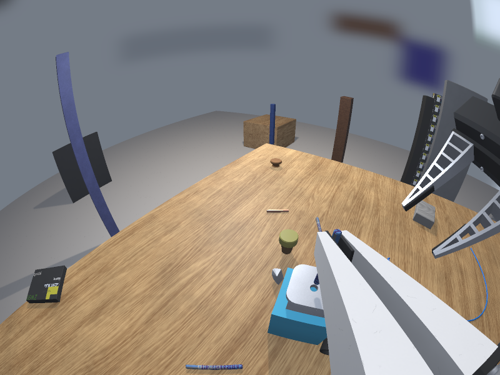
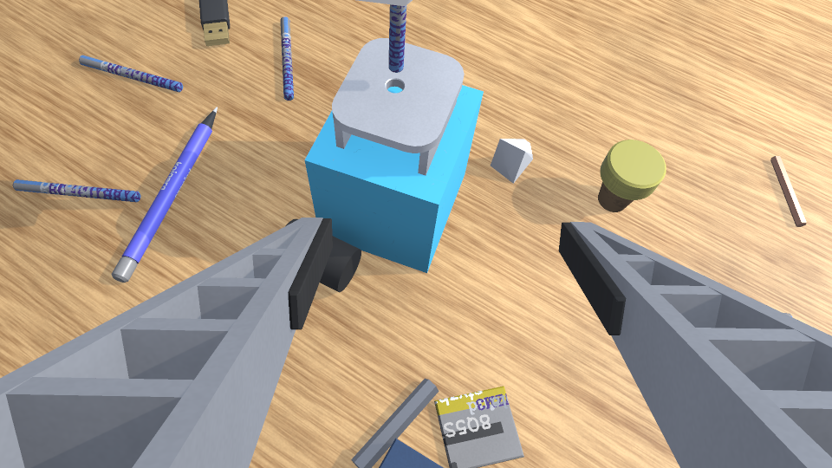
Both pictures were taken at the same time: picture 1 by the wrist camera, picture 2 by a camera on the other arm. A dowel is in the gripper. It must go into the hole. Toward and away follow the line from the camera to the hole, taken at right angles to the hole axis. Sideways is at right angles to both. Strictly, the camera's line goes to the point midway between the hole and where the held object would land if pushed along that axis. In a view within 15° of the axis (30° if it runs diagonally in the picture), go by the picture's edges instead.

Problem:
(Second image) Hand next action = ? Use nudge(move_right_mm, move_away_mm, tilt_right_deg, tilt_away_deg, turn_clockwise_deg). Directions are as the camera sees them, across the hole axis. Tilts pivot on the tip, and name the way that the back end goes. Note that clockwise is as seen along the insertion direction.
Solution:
nudge(-0.2, 0.0, 0, 0, 0)
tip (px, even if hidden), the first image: [316, 282]
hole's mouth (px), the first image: [314, 288]
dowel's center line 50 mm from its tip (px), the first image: [335, 237]
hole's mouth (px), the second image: [394, 85]
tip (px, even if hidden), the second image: [396, 68]
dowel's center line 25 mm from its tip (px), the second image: [398, 8]
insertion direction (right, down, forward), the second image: [-0.05, 0.47, 0.88]
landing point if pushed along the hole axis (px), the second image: [395, 85]
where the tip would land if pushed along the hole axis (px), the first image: [314, 287]
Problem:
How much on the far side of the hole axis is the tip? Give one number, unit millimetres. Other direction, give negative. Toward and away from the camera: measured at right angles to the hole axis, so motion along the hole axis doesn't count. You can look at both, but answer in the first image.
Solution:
0
